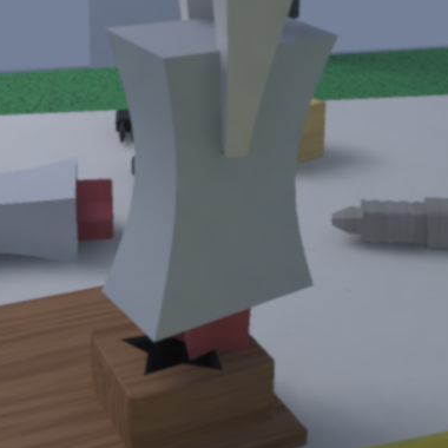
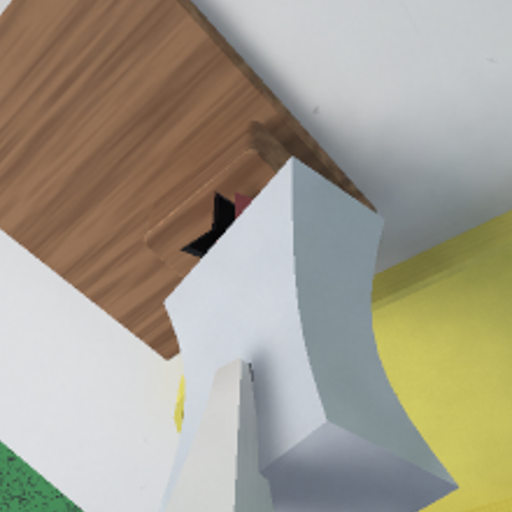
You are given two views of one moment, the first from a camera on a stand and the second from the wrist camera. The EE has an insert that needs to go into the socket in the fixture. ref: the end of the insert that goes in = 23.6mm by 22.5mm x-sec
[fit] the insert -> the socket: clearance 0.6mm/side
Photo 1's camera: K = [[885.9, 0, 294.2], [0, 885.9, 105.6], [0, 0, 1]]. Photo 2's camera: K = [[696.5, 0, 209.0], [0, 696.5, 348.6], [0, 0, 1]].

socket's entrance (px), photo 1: [180, 345]
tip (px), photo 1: [207, 334]
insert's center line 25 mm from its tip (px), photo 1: [212, 245]
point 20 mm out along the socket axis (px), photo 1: [180, 270]
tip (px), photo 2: [265, 227]
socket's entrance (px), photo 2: [243, 245]
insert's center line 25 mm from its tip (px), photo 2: [270, 298]
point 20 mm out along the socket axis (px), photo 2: [239, 295]
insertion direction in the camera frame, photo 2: [0.08, -0.66, 0.75]
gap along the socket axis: 1.0 mm
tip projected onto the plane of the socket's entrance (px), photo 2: [265, 225]
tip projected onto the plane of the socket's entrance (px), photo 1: [207, 337]
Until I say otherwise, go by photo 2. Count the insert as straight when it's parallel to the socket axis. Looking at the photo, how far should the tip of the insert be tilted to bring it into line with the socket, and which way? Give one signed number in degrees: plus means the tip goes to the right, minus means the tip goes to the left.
4°
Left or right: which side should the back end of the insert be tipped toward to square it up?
Left
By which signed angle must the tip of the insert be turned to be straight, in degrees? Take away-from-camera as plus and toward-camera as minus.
+3°
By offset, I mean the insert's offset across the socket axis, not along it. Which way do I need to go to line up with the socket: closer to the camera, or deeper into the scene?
Deeper into the scene.
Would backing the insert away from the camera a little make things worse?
No
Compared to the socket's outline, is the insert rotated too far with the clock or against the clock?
against
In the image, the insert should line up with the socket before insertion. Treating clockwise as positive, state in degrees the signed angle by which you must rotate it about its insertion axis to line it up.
+11°
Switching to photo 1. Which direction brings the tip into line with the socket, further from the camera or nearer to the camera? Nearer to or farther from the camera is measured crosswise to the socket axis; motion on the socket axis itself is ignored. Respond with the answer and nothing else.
nearer
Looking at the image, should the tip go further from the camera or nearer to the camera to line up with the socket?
nearer
